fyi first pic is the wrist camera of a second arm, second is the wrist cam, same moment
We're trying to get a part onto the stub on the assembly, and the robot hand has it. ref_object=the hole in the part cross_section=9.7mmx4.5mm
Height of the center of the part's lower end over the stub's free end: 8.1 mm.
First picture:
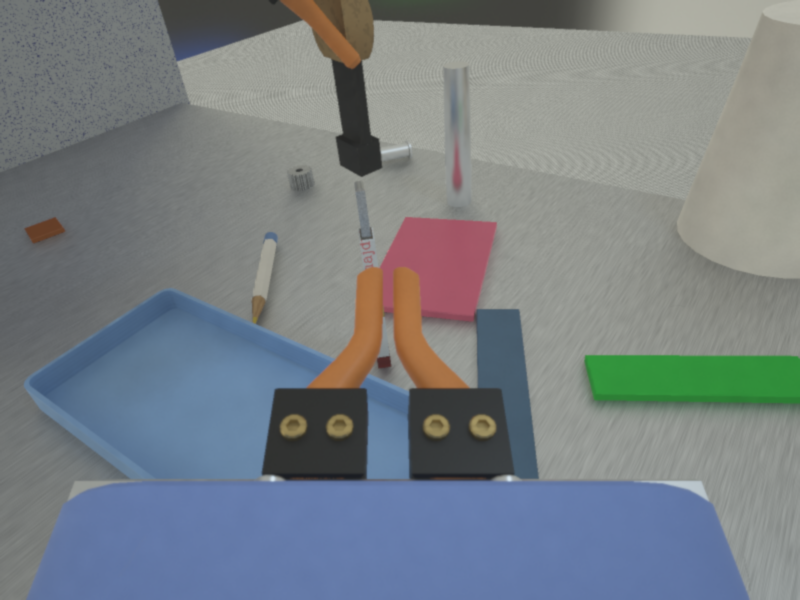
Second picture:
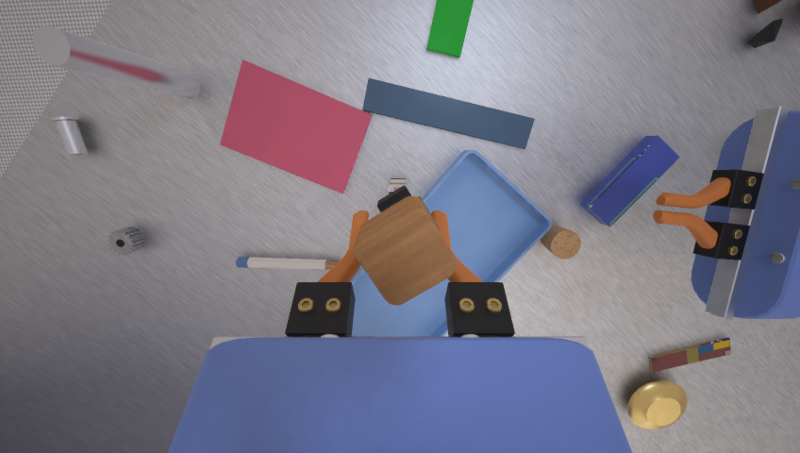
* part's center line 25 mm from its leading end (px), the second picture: (398, 211)
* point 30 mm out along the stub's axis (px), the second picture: (396, 213)
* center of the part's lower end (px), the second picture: (396, 202)
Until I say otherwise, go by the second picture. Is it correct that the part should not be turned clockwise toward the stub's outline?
No
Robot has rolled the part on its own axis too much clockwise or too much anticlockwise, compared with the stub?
anticlockwise
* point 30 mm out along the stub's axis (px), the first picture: (349, 117)
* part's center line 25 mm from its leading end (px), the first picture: (353, 110)
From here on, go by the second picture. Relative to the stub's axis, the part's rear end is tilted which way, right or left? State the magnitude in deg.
right, 2 degrees
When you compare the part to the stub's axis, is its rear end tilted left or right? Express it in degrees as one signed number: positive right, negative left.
2
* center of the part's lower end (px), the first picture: (361, 166)
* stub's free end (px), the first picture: (359, 184)
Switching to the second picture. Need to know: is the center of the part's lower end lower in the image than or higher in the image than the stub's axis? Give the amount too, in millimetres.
higher, 1.9 mm
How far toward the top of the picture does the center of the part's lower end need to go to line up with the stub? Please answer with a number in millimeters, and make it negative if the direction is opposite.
-1.9
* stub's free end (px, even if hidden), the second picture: (397, 203)
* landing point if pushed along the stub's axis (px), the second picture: (396, 199)
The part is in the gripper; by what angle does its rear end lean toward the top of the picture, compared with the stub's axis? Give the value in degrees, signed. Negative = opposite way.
0
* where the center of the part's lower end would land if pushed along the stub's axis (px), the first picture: (363, 183)
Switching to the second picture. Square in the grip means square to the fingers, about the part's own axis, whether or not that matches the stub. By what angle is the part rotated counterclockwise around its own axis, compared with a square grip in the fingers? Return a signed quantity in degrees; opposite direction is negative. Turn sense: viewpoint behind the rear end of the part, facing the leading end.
31
